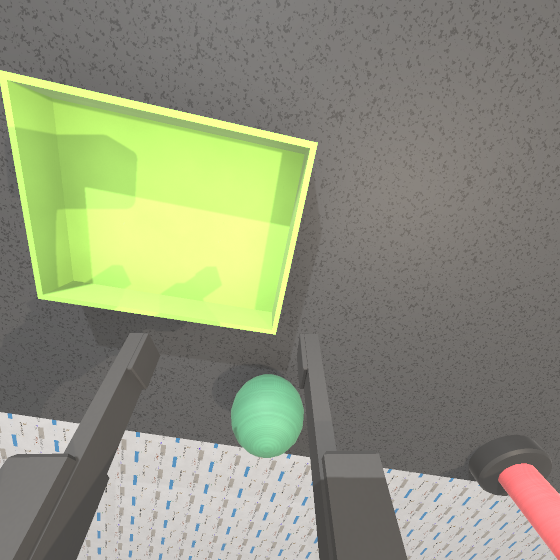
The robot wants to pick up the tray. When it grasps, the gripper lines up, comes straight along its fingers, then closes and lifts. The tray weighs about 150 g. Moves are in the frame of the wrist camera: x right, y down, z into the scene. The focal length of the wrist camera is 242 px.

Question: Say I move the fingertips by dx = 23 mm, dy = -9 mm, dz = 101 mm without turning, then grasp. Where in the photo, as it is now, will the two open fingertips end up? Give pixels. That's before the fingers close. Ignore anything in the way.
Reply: (241, 302) and (315, 303)

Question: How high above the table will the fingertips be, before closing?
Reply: 18 mm

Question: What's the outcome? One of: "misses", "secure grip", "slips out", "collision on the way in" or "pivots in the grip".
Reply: collision on the way in

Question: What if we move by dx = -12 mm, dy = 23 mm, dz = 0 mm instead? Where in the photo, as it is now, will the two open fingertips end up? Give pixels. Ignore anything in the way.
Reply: (128, 394) and (271, 393)

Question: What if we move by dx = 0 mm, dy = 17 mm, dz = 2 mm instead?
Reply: (157, 380) and (297, 380)

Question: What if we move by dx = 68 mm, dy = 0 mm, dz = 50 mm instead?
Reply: (297, 324) and (394, 324)

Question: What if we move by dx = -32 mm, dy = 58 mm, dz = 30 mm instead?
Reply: (127, 429) and (240, 429)

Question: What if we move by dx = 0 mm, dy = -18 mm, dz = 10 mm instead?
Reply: (165, 302) and (296, 303)

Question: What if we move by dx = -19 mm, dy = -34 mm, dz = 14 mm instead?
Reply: (131, 270) and (259, 272)

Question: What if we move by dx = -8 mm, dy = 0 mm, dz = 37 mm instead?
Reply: (173, 328) and (280, 328)

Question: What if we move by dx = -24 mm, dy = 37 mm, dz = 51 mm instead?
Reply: (158, 379) and (256, 379)
